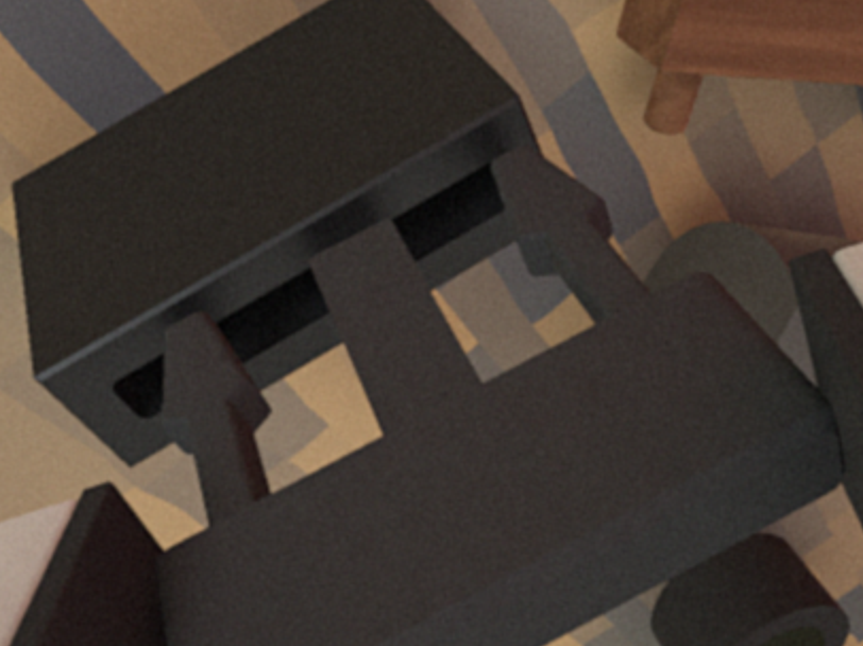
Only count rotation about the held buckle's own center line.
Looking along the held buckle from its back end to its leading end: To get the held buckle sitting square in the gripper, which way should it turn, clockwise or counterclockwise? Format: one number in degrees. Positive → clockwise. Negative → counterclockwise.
-2.0
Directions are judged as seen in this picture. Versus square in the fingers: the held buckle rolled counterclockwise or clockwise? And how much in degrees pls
clockwise, 2.0°
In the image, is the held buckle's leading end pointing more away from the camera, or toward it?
away
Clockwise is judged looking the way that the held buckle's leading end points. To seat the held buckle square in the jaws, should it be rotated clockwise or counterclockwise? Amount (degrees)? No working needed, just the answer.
counterclockwise, 2.0°
